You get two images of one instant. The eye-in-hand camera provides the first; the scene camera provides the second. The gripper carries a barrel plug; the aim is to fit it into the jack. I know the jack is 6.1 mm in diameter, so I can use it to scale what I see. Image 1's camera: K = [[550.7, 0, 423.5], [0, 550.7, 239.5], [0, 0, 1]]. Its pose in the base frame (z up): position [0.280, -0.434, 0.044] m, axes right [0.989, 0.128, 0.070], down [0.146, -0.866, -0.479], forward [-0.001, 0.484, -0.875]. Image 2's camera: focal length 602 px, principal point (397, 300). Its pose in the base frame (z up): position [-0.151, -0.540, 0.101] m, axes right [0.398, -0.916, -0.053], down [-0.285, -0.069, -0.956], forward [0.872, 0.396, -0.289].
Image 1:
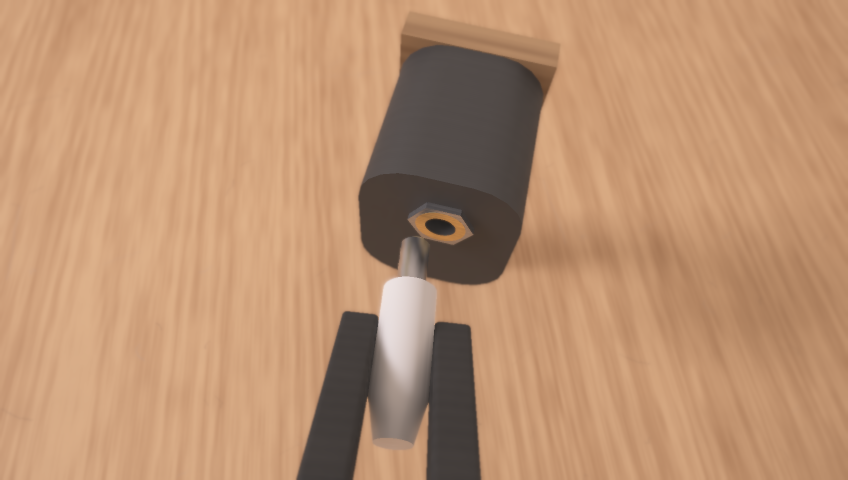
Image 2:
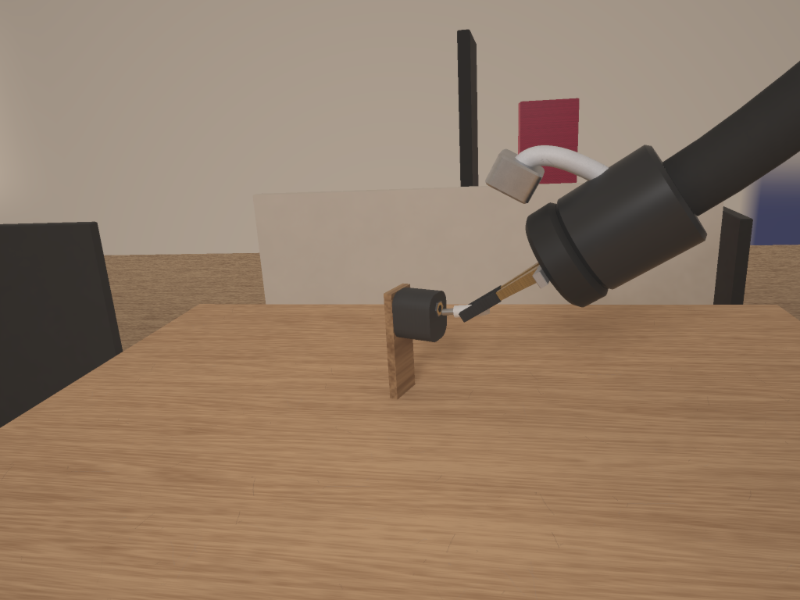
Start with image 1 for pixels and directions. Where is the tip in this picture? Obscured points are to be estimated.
(415, 241)
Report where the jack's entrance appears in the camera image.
(440, 227)
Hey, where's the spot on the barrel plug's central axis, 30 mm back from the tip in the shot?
(398, 392)
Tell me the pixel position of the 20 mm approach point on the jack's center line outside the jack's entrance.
(416, 322)
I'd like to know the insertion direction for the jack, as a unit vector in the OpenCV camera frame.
[0.22, -0.85, 0.48]
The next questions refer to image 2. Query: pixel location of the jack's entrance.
(439, 308)
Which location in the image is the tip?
(441, 312)
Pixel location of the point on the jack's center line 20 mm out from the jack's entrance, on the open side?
(462, 311)
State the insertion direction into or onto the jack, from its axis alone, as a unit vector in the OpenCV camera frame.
[-0.87, -0.10, 0.48]
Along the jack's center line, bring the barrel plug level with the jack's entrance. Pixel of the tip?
(437, 311)
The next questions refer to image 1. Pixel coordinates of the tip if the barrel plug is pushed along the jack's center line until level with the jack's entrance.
(420, 226)
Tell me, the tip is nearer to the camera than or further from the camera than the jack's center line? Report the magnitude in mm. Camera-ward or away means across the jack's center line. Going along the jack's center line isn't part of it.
further, 2 mm
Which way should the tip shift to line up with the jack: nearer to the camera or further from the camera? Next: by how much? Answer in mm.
nearer, 2 mm
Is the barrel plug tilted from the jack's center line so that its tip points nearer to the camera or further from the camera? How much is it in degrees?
further, 7 degrees
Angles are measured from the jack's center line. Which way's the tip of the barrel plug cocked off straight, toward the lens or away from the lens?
Away
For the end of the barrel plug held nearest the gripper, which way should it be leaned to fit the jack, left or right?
left
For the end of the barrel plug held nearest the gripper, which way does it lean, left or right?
right
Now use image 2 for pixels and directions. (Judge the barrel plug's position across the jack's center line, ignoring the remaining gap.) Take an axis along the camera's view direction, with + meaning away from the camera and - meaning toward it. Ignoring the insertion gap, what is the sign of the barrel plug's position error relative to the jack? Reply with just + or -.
-
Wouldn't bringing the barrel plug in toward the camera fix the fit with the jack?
No
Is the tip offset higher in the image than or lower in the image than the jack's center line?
lower
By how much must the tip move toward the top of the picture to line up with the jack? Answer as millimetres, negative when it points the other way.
+3
